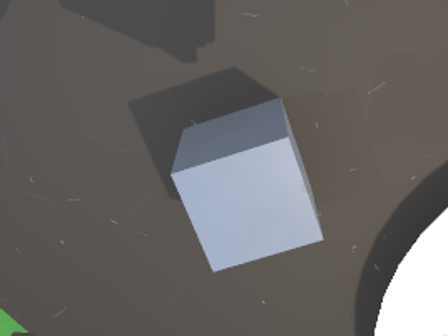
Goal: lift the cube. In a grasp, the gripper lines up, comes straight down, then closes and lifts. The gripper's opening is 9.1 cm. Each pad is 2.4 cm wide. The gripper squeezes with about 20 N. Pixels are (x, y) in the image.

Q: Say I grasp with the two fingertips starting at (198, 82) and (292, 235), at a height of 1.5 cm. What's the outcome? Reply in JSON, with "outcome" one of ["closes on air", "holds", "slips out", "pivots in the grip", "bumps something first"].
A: {"outcome": "holds"}
